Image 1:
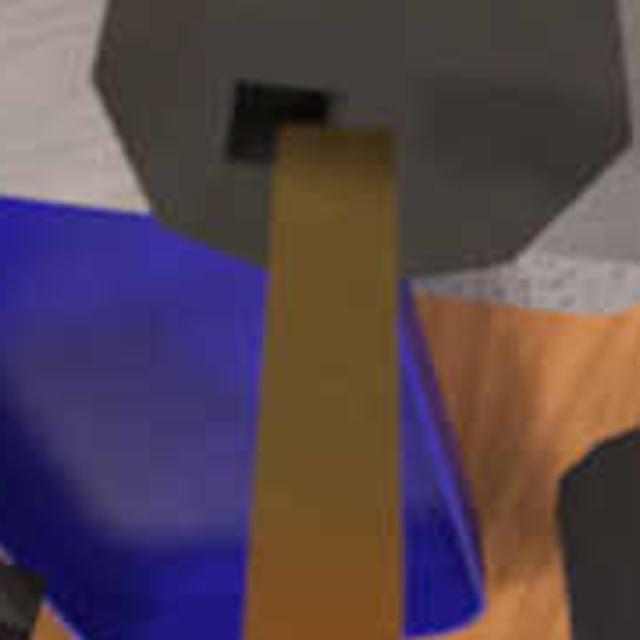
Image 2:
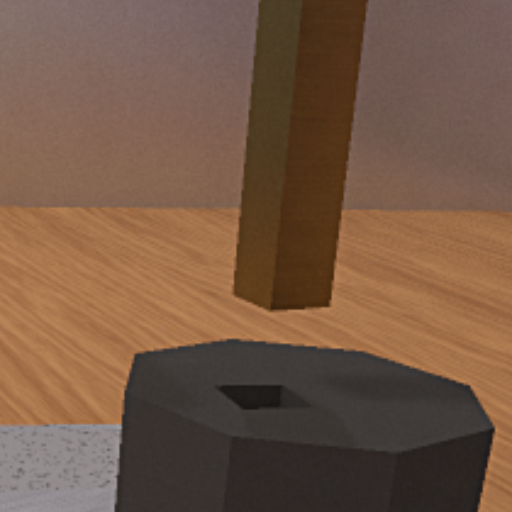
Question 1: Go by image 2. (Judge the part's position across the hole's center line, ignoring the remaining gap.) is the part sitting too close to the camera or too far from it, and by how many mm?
too far from the camera, 8.6 mm

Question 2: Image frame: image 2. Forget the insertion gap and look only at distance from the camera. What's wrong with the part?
Too far from the camera.

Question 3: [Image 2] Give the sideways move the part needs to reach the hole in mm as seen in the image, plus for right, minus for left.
-0.8 mm
